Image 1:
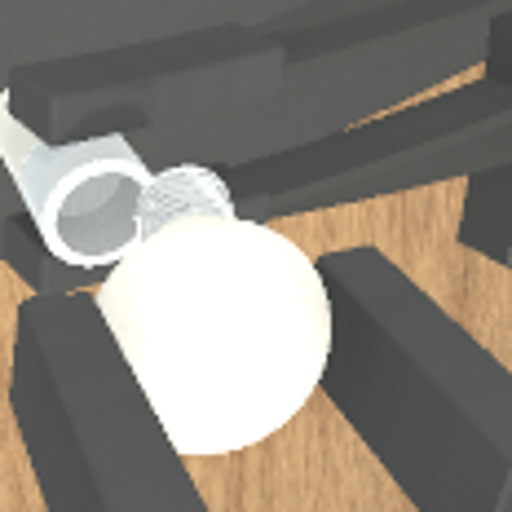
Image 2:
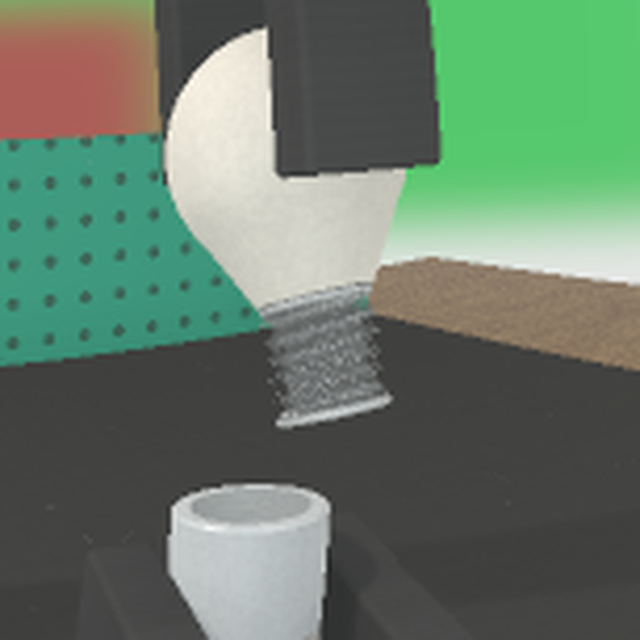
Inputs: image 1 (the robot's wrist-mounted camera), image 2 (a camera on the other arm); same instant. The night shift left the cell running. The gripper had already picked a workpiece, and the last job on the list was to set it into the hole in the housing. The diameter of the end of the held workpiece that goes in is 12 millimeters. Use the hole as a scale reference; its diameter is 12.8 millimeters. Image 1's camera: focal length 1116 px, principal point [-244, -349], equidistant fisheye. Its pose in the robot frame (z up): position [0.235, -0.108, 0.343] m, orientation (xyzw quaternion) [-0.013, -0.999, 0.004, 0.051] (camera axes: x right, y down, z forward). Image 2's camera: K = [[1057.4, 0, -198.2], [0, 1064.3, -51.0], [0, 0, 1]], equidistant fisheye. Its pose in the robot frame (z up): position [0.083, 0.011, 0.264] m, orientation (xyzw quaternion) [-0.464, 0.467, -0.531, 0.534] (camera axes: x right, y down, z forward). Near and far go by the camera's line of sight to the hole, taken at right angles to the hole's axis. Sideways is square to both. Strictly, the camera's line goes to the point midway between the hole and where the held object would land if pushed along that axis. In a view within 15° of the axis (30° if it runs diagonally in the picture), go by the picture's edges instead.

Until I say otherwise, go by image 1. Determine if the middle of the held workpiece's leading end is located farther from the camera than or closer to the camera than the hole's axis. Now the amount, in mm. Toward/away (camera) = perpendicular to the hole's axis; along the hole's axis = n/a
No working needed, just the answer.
0.8 mm closer
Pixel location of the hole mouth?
[102, 215]
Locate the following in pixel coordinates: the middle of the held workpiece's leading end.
[182, 204]
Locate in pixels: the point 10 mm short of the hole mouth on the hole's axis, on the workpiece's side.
[125, 250]
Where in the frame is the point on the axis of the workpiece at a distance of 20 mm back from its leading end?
[201, 297]
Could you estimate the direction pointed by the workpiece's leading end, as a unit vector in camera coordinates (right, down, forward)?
[0.23, -0.06, 0.97]
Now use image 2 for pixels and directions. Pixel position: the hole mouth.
[250, 505]
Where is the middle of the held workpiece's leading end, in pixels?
[334, 415]
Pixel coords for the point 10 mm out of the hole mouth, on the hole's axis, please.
[254, 411]
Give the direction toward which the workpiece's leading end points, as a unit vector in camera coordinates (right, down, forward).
[0.07, 0.89, -0.45]
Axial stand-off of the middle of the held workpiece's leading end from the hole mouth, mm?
10.0 mm
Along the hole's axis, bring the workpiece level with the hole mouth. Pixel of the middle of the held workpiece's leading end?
[329, 513]
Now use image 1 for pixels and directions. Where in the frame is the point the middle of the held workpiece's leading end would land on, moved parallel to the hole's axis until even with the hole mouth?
[155, 171]
